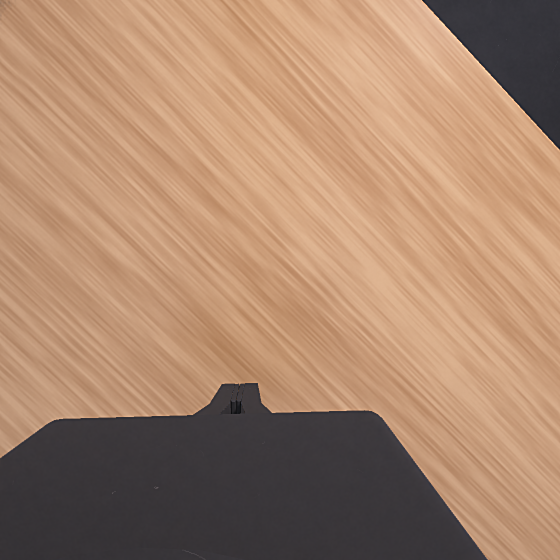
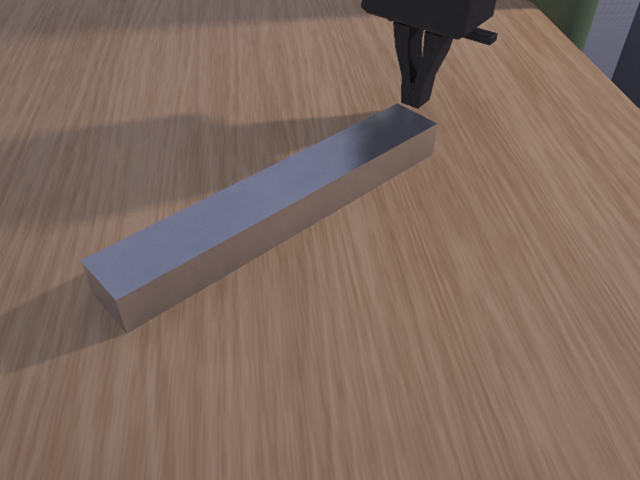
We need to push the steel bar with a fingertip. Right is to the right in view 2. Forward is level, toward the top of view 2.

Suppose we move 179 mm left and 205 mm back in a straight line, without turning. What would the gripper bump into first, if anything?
The steel bar
